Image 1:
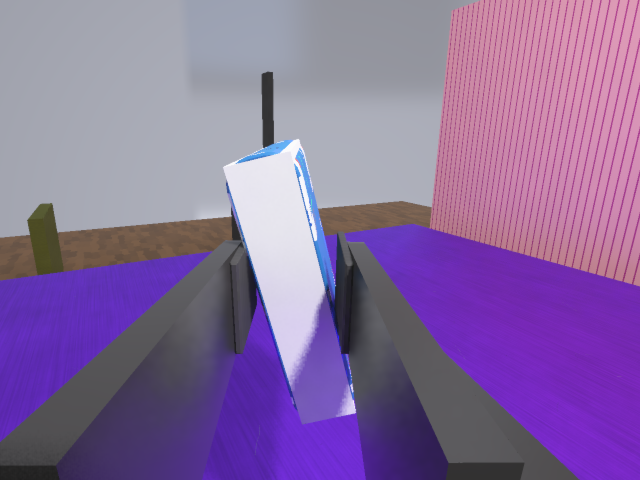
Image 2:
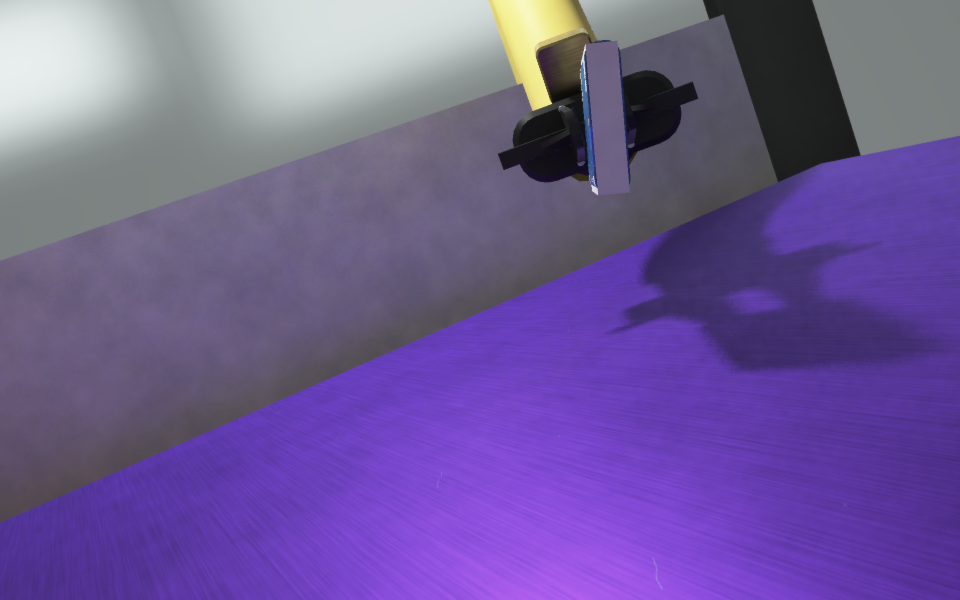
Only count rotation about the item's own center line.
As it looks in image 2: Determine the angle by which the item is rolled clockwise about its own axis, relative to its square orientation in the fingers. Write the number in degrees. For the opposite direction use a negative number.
+14
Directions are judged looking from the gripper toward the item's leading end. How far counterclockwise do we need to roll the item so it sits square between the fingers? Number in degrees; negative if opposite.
-14
